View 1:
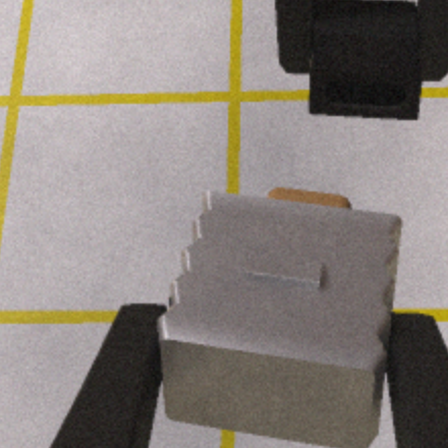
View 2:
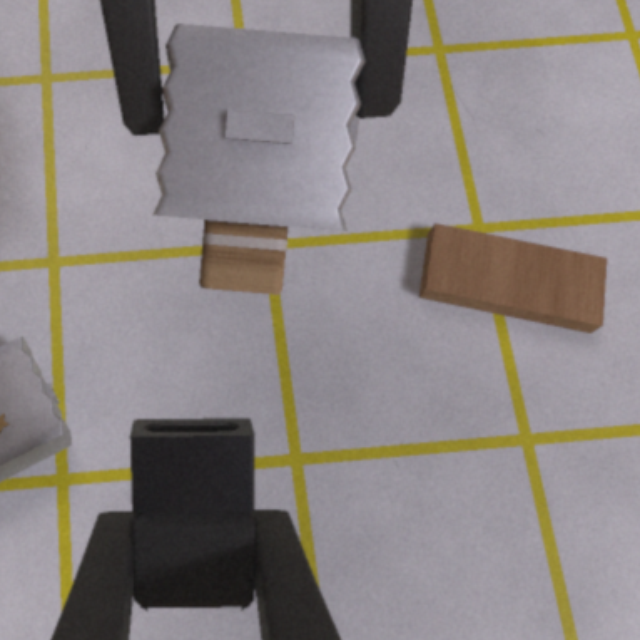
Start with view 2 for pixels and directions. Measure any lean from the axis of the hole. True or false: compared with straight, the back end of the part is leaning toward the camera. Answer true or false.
false
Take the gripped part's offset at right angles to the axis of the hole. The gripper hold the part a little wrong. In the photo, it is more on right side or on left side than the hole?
Right side
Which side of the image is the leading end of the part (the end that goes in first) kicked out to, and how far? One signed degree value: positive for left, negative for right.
6°
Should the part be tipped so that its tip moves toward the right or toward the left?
Its tip should move toward the right.
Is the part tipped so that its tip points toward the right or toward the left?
Its tip points toward the left.
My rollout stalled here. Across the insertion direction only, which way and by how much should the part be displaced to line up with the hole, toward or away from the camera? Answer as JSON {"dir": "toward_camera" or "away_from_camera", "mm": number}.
{"dir": "toward_camera", "mm": 6.3}
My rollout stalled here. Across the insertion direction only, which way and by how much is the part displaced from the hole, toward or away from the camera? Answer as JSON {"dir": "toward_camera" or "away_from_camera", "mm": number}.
{"dir": "away_from_camera", "mm": 6.3}
